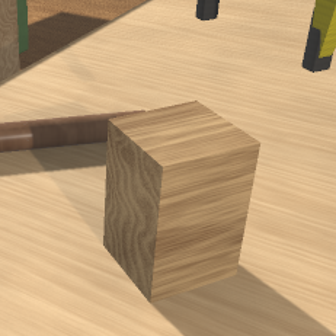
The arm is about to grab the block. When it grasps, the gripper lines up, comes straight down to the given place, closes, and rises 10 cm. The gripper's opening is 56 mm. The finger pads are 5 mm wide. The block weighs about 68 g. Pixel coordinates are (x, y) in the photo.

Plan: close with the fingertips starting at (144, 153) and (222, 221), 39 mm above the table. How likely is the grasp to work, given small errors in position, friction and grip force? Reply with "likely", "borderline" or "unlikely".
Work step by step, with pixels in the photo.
Way in: clear.
The fingers overlap it by 26 mm from their tips.
Width at the pads: 40 mm
Once gripped, the pads press on it head-on.
Weight: about 68 g
Center of mass: (173, 199), 2 mm horizontally from the middle of where it's gripped
The pads can hold that.
Answer: likely
